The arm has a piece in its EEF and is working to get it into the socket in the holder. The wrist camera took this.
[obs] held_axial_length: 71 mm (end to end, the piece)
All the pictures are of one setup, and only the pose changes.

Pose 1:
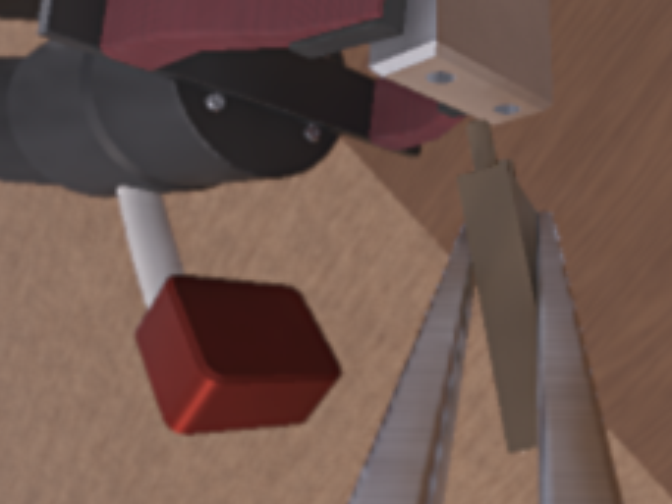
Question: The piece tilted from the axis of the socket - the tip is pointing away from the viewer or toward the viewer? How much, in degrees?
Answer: Away, 7°

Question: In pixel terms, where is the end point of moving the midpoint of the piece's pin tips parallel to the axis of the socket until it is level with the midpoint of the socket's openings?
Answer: x=490, y=105

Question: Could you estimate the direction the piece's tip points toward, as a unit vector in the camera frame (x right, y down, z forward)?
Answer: [-0.19, -0.93, 0.30]

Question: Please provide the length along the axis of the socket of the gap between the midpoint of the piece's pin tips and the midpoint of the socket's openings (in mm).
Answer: 9.8 mm

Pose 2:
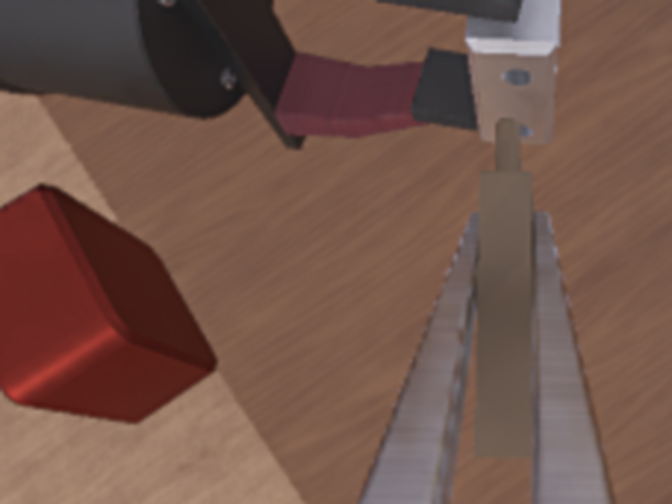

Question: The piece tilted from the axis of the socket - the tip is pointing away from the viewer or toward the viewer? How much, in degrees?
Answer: Toward, 6°

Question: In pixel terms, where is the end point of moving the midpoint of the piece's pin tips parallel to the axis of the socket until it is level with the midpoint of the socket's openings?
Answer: x=512, y=114

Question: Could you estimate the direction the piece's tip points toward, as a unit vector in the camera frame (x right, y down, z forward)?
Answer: [0.01, -0.97, 0.24]

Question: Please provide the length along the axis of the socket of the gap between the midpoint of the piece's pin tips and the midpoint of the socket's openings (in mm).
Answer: 7.6 mm

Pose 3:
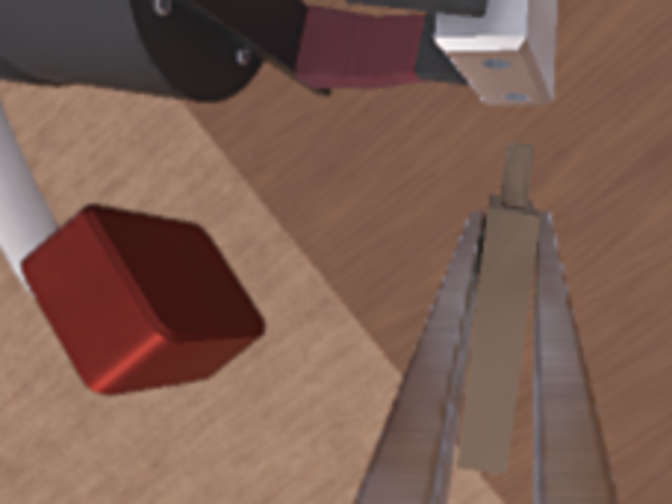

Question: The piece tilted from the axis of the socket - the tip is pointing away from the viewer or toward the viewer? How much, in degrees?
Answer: Toward, 13°

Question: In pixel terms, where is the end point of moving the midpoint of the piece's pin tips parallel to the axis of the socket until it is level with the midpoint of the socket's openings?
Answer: x=523, y=76

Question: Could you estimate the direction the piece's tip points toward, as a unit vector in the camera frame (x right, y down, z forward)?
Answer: [0.12, -0.98, -0.13]

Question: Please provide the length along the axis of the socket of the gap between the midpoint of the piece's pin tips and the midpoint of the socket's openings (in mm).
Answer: 15.9 mm

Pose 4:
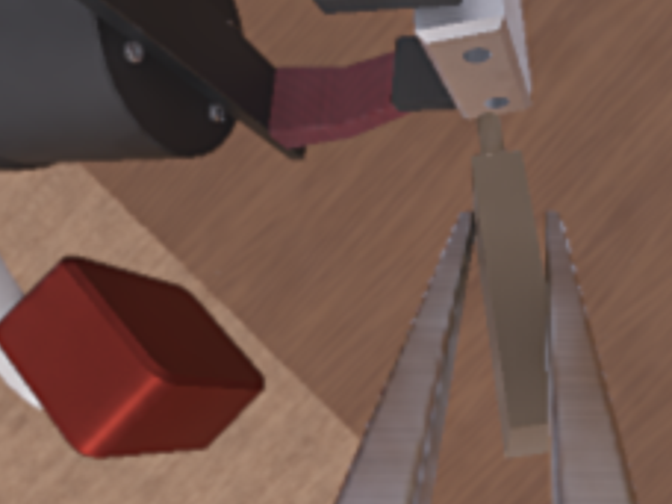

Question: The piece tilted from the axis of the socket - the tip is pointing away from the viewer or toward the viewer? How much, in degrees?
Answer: Away, 10°

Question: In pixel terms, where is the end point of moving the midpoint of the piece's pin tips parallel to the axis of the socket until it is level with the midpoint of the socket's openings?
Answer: x=482, y=95

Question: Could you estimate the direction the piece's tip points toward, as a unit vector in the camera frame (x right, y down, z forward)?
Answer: [-0.14, -0.89, 0.42]

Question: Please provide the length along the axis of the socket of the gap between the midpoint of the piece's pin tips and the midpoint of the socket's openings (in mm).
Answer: 13.8 mm

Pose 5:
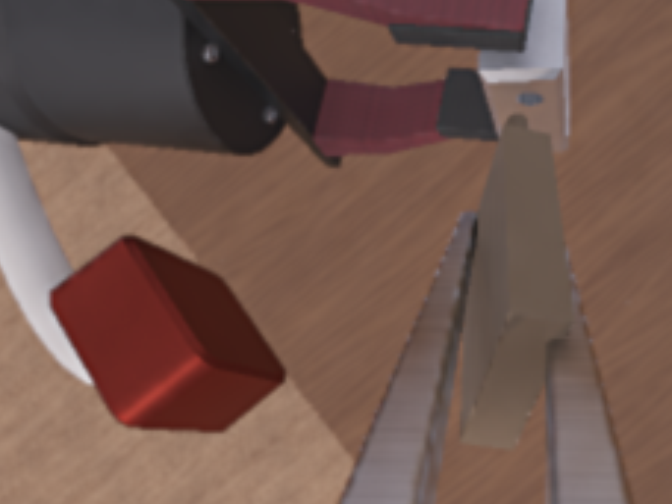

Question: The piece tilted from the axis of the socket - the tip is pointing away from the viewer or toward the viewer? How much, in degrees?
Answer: Away, 32°

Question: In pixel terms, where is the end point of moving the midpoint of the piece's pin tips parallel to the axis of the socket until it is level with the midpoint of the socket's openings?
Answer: x=505, y=123

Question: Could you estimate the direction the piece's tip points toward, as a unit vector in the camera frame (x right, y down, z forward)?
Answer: [-0.02, -0.65, 0.76]

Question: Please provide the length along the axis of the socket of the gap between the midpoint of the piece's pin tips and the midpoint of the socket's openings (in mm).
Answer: 10.8 mm

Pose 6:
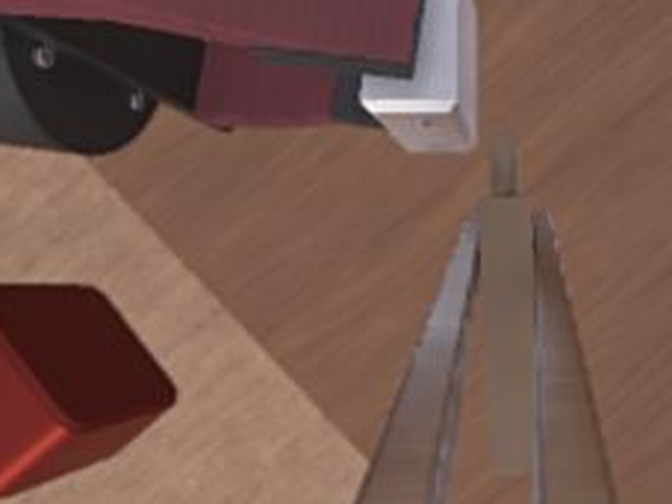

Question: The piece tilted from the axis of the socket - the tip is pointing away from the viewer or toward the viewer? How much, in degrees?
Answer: Toward, 4°

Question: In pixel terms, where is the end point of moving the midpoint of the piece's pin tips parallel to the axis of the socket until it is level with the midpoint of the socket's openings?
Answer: x=503, y=135

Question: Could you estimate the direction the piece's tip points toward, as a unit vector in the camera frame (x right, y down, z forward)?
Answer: [-0.06, -1.00, 0.00]

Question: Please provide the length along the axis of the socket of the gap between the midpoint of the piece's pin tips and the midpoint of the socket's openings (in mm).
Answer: 1.3 mm

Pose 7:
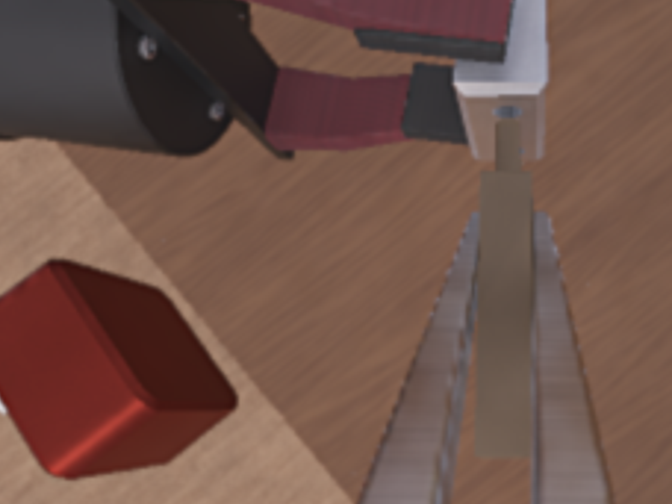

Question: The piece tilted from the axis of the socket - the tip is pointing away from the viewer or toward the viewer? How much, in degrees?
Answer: 0°

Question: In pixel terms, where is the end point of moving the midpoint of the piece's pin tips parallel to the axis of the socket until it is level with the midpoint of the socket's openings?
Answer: x=510, y=133

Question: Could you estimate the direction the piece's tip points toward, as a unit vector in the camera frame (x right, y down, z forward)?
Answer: [0.01, -0.97, 0.24]

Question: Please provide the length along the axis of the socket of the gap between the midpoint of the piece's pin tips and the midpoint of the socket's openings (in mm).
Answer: 2.2 mm

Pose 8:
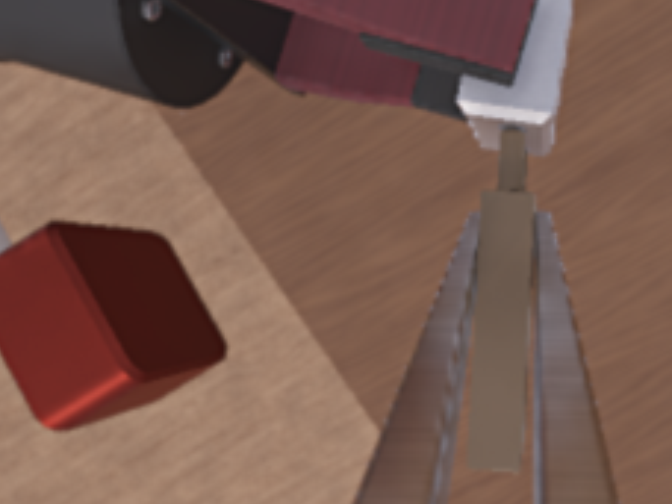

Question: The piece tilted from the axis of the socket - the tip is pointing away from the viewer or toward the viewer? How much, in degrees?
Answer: 0°

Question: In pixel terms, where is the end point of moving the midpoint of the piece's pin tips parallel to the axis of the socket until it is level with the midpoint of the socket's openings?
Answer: x=515, y=139

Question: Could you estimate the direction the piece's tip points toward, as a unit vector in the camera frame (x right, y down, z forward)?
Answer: [0.05, -1.00, 0.05]

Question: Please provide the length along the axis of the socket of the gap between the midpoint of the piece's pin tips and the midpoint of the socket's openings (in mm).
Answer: 0.4 mm
